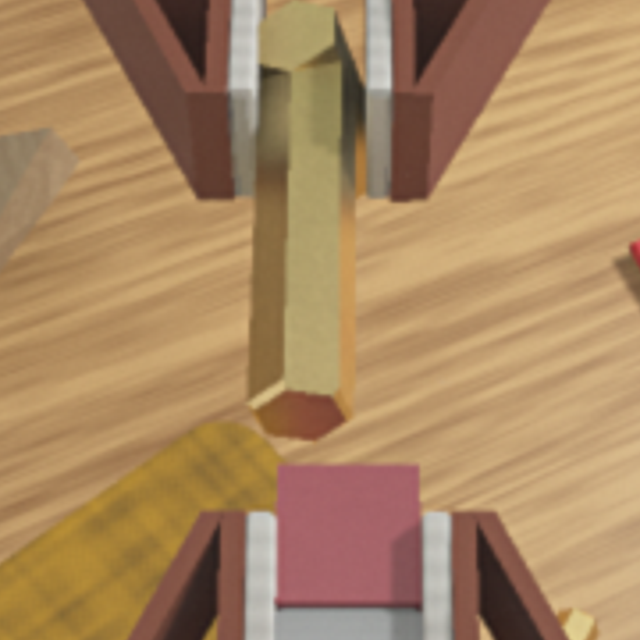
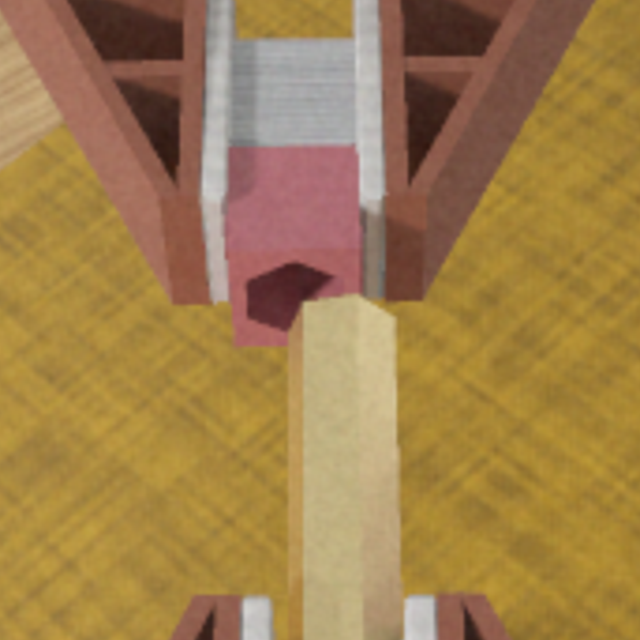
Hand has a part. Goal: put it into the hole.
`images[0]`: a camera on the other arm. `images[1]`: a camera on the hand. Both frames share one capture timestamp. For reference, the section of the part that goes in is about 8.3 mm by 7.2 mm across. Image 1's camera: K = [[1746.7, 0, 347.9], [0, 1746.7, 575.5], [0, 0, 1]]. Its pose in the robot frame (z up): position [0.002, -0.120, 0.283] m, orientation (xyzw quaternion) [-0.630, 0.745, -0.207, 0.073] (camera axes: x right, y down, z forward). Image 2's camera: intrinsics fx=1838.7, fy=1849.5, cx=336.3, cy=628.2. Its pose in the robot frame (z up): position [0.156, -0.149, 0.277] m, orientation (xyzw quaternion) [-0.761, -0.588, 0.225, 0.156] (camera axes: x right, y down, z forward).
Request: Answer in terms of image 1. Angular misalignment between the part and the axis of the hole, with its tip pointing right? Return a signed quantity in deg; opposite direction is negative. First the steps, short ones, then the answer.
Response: Tip at x=300, y=416
30 mm back along its center line: x=306, y=122
If it were straight, that would be at x=304, y=95
The difference has a component of 1.6 px right
At about 12.04 px/mm, that's 1.6 / 12.04 = 0.1 mm
Its tail end leans asin(0.1 / 30) = 0° that way
Answer: 0

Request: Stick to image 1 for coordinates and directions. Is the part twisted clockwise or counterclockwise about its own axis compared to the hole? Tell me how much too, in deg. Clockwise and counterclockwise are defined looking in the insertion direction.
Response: 17° clockwise

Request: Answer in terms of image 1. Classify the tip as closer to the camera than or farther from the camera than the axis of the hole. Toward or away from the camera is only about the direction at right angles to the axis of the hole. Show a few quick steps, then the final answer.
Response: Image 1: tip at x=300, y=416, hole at x=348, y=499
Image 2: tip at x=341, y=319, hole at x=295, y=299
Let g be the gap along the axis, d the offset away from image 1's camera, and s the offset to the right in image 1
s ≈ -3.6 mm
In image 1 it looks 6.3 mm out along the axis: 0.9 g - 0.44 d - 0.01 s = 6.3
In image 2 it looks 1.5 mm out along the axis: 0.76 g + 0.65 d + 0.03 s = 1.5
Solving: g = 5.2 mm, d = -3.6 mm
Answer: closer

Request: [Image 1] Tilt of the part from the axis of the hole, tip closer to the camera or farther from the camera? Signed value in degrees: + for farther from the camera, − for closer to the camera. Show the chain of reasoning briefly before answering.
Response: Tip at x=300, y=416
30 mm back along its center line: x=306, y=122
If it were straight, that would be at x=304, y=95
The difference has a component of 24.8 px farther from the camera
At about 7.78 px/mm, that's 24.8 / 7.78 = 3.2 mm
Its tail end leans asin(3.2 / 30) = 6° that way, so its tip points closer to the camera
Answer: -6
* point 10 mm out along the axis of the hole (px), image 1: x=348, y=384
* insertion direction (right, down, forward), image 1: [0.00, 0.92, -0.40]
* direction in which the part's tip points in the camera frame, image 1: [0.00, 0.87, -0.50]
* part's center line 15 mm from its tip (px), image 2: x=343, y=490
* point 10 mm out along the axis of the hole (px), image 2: x=295, y=399
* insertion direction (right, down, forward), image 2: [-0.01, -0.86, 0.51]
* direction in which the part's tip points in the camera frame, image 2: [-0.01, -0.91, 0.42]
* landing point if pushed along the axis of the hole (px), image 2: x=340, y=268
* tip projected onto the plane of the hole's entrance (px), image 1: x=300, y=477

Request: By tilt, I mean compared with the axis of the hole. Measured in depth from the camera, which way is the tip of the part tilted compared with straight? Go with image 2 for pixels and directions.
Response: Toward the camera
